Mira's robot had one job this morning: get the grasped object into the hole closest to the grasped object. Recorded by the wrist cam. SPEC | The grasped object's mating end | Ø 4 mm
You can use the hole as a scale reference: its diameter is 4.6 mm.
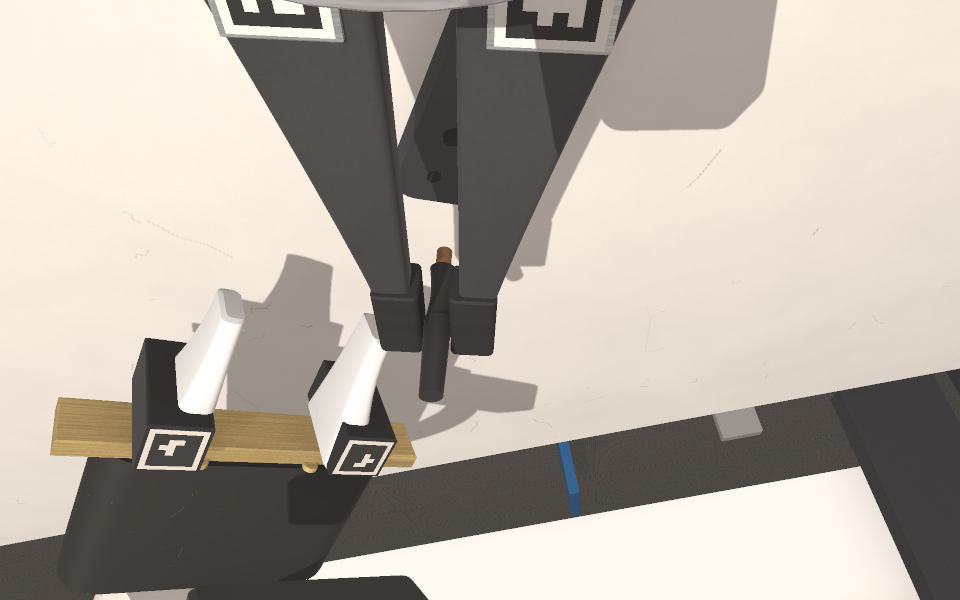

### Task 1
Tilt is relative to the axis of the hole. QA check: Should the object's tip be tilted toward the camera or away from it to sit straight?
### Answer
The tip should be tilted 2° toward the camera.
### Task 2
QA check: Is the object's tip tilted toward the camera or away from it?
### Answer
The tip is tilted 2° away from the camera.
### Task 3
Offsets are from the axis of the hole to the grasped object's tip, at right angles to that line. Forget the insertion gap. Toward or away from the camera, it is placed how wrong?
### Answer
Too far away from the camera
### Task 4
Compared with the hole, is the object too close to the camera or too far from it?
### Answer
Too far
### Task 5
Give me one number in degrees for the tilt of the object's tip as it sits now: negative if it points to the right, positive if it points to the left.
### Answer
-11°
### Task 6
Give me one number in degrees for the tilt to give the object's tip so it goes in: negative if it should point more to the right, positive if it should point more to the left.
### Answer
+11°
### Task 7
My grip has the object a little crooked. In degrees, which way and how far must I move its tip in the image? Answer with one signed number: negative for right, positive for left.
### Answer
11°
